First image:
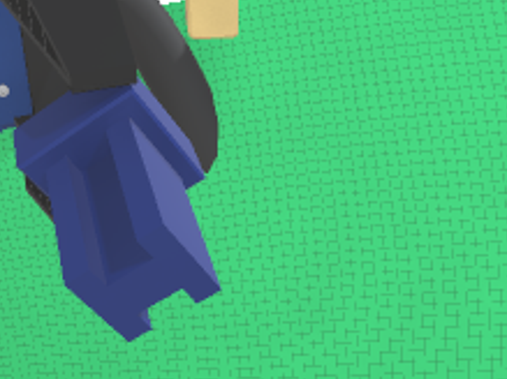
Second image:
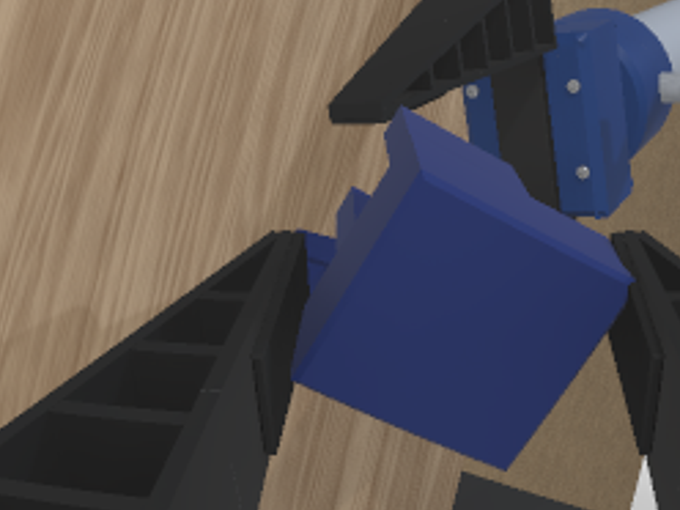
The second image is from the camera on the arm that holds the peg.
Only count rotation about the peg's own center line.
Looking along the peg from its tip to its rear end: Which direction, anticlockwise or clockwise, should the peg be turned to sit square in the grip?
clockwise
